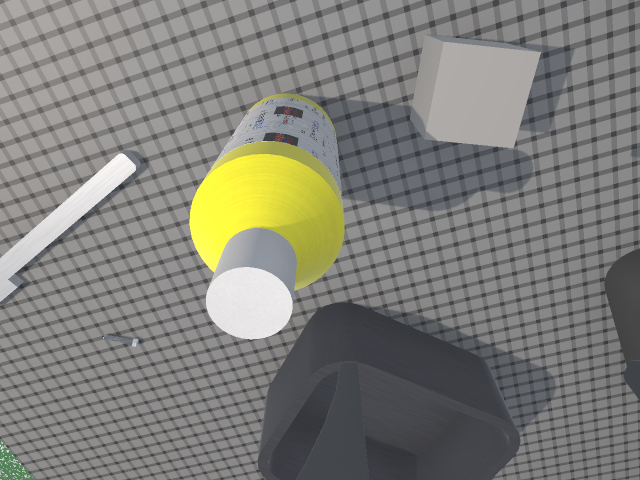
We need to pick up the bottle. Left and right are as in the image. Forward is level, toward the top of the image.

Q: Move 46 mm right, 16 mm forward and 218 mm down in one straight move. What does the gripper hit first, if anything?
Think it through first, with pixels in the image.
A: Path of the gripper's tip: (491, 369) to (459, 96)
Height above the table: 238 mm to 20 mm
After 192 mm, a finger hits the cube at (518, 115).
Answer: The cube
